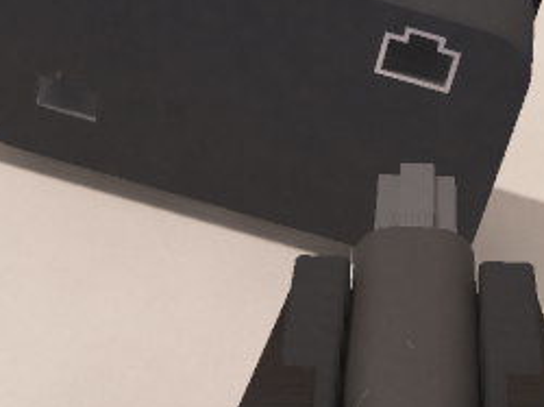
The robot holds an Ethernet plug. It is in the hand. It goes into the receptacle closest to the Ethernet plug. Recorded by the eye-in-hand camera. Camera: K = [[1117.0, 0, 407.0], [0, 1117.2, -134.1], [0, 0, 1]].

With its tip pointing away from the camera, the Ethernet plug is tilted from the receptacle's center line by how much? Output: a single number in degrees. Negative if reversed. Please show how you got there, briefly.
If it were straight, the Ethernet plug would be seen about 40° from end-on
It's seen about 37° from end-on
Its rear end leans 40 - 37 = 3° towards the camera, so its tip points away from the camera
Answer: +3

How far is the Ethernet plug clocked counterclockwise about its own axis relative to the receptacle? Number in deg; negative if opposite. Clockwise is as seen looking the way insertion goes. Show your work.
Across its tip, its midline runs from (378, 191) to (454, 193)
Matched to the receptacle, that would run from (379, 184) to (453, 201)
So it's rolled about 13° counterclockwise
Answer: +13

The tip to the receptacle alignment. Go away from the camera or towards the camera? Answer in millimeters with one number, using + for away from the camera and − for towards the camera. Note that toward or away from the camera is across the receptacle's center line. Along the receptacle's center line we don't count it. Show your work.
Tip at (416, 192), receptacle at (417, 62)
Gap along the axis ≈ 32.4 mm
Pushed straight in, it lands at (438, 72)
Its miss has a component of 5.5 px away from the camera
Scale that way ≈ 4.68 px/mm
Offset = 5.5 / 4.68 = 1.2 mm
Answer: -1.2

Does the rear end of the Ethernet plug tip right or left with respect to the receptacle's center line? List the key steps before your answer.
Tip at (416, 192)
30 mm back along its center line: (412, 338)
If it were straight, that would be at (388, 347)
The difference has a component of 22.0 px right
At about 7.82 px/mm, that's 22.0 / 7.82 = 2.8 mm
Its rear end leans asin(2.8 / 30) = 5° that way, so its tip points left
Answer: Right

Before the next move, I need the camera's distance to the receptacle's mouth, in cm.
20.3 cm

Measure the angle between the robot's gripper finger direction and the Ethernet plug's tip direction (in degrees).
0

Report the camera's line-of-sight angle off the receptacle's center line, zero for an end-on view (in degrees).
34

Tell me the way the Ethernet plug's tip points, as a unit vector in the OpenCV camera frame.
[0.02, -0.35, 0.94]
